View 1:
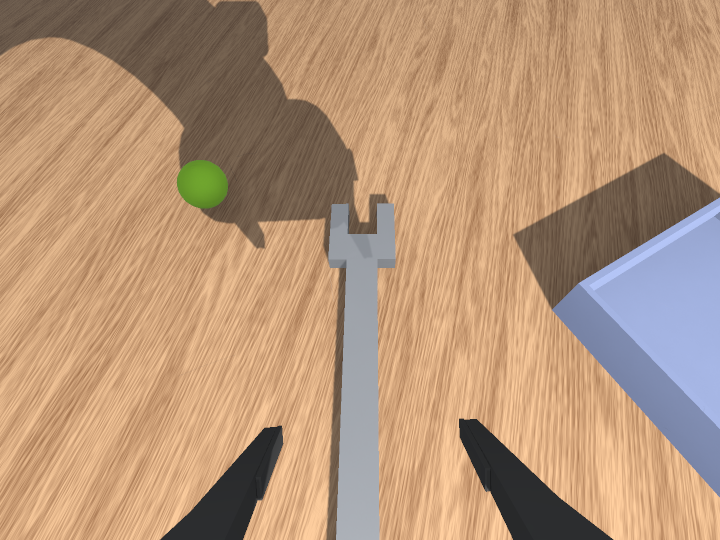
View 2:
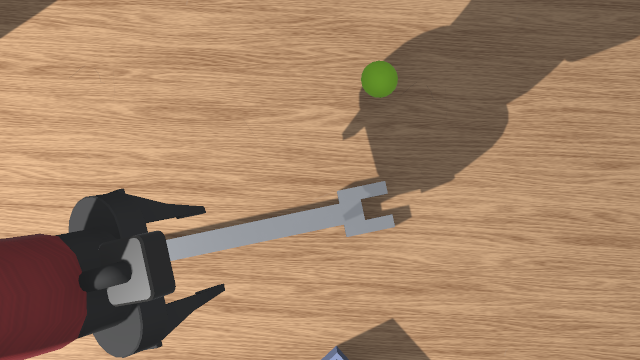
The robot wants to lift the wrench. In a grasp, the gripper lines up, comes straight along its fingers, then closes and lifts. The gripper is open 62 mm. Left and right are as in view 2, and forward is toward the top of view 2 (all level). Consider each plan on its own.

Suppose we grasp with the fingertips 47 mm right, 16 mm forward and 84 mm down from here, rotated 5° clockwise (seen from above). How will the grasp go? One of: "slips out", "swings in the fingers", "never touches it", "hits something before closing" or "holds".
holds

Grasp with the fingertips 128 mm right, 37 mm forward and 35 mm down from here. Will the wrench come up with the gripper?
No

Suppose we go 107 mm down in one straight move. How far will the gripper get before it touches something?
About 89 mm

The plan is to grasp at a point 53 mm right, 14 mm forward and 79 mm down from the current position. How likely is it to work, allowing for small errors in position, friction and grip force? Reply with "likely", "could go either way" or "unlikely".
could go either way

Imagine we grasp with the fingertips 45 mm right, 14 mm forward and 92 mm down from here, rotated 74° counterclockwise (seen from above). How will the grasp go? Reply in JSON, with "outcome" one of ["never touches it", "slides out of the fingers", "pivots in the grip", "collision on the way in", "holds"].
{"outcome": "collision on the way in"}

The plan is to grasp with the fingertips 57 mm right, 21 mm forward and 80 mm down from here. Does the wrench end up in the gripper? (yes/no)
yes

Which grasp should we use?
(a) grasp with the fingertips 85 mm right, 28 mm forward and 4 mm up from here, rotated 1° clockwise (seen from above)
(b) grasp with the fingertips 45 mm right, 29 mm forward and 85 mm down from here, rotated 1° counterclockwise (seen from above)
(b)

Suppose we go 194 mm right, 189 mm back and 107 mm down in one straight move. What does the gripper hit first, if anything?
The tray

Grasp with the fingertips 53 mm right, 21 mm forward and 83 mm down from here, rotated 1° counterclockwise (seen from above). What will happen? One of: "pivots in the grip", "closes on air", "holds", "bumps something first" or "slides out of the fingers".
holds

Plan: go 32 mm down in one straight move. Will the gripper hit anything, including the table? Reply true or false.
false

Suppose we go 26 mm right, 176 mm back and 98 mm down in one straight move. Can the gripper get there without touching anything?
No.

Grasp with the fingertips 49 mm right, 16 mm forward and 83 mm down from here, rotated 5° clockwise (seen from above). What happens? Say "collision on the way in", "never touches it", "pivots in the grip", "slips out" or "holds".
holds
